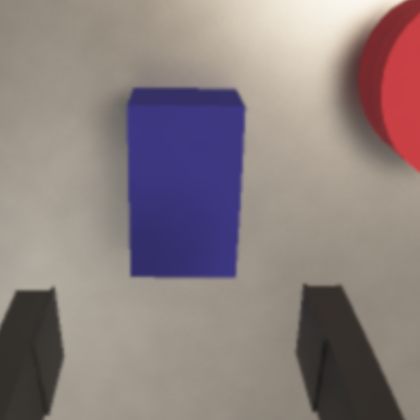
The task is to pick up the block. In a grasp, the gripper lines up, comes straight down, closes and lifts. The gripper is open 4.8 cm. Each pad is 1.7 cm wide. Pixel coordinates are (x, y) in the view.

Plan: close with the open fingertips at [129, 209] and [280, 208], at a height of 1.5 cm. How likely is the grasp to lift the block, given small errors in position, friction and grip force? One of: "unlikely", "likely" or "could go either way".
could go either way
